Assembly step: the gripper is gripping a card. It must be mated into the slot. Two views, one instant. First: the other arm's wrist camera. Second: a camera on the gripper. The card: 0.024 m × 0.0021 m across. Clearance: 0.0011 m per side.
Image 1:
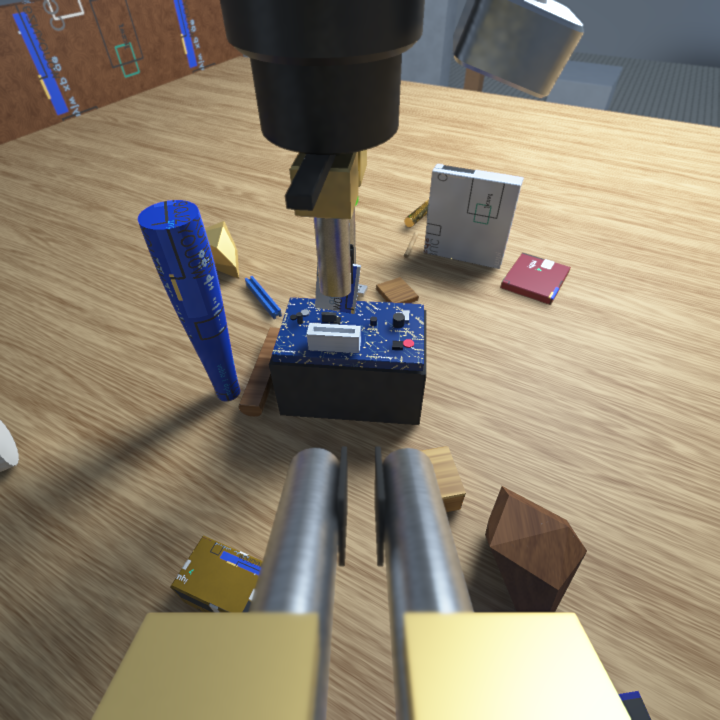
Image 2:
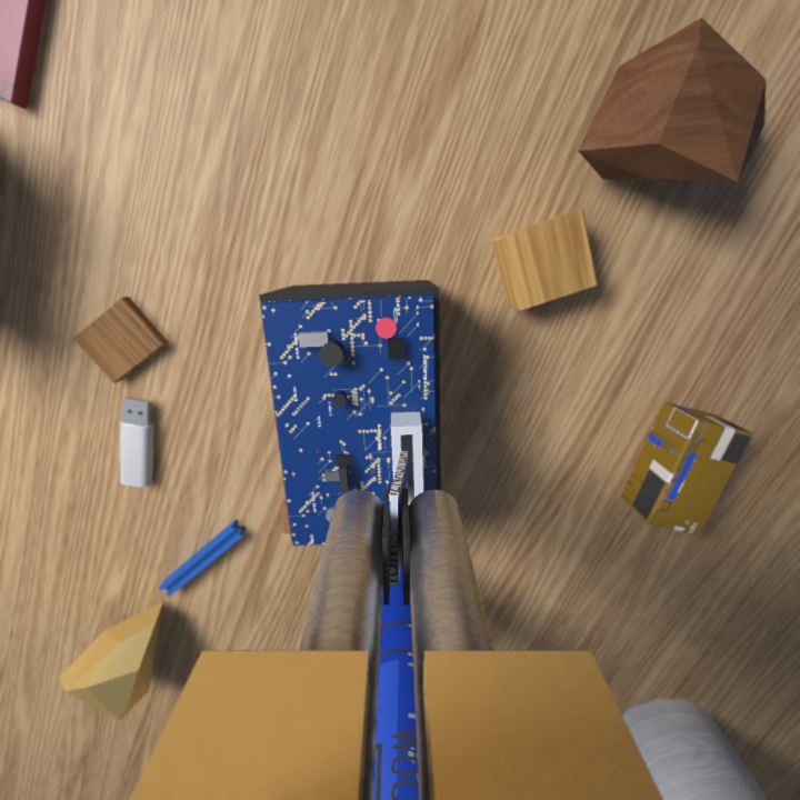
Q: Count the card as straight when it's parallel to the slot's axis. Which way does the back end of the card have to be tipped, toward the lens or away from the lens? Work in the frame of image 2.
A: Away from the lens
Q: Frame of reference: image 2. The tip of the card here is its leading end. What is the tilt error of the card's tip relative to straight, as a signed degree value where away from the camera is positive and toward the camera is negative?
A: +6°
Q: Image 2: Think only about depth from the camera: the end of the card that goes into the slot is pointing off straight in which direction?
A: Away from the camera
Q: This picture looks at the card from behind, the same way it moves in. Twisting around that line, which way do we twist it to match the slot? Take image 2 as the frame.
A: Counterclockwise.
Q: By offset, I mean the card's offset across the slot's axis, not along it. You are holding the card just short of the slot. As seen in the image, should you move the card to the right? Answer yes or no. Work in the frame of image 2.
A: Yes
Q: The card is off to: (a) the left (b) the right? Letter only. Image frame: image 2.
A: a
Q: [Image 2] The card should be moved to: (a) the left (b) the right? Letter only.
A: b
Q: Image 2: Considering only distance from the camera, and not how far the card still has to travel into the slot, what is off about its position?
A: It is too close to the camera
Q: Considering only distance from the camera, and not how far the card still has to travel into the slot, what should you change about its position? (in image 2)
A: Move it farther from the camera
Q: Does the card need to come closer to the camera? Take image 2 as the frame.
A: No.
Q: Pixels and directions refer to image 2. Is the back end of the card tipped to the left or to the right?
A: left
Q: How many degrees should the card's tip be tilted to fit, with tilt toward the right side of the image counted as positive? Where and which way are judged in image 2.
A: -5°
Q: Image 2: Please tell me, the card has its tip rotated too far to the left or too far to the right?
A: Too far to the right.
